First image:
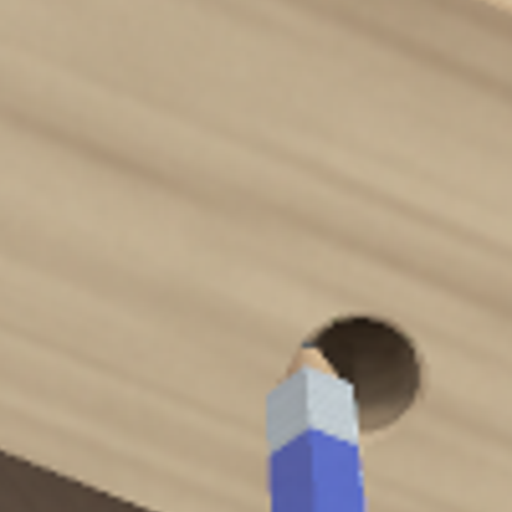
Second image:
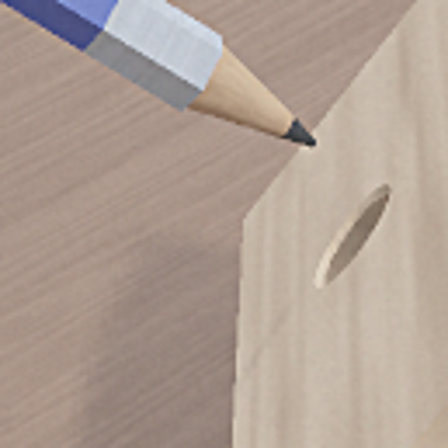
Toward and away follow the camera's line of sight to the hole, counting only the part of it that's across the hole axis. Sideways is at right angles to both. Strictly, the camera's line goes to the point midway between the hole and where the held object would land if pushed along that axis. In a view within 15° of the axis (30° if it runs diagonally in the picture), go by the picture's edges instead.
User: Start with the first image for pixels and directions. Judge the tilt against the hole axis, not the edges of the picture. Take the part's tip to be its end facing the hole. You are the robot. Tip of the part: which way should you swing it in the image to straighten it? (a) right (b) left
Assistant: a
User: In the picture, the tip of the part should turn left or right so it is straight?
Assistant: right
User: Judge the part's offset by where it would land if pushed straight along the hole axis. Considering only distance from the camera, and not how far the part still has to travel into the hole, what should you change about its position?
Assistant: Move it farther from the camera
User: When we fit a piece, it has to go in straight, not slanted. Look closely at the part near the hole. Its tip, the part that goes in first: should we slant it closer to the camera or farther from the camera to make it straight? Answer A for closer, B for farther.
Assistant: B
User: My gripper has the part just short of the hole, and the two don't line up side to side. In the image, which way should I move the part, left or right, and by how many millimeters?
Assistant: Right, 4.7 mm
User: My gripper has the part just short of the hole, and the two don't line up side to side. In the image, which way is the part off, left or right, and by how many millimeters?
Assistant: Left, 4.7 mm
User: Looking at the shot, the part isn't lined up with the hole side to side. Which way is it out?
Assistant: Left
